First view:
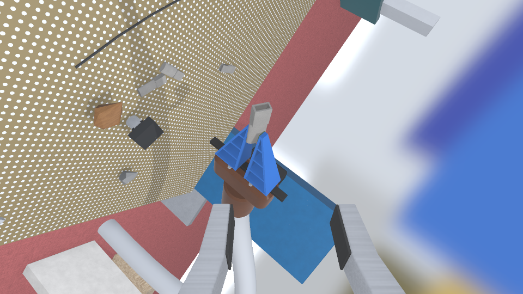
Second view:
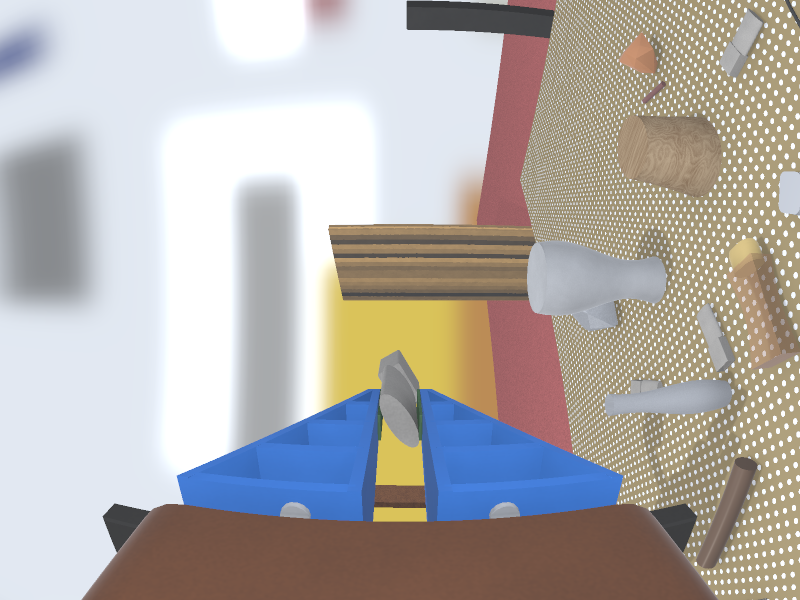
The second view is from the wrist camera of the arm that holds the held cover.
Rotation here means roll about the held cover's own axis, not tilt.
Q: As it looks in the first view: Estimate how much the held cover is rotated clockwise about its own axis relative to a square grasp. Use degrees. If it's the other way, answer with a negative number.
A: 30.2
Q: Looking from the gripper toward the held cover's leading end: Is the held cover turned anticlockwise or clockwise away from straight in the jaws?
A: Anticlockwise
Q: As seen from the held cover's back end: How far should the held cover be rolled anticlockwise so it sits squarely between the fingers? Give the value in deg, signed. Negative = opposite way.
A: -30.2
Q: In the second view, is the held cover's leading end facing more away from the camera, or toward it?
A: Away
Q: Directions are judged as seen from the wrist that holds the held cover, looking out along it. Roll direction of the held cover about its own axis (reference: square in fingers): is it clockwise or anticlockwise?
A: Anticlockwise
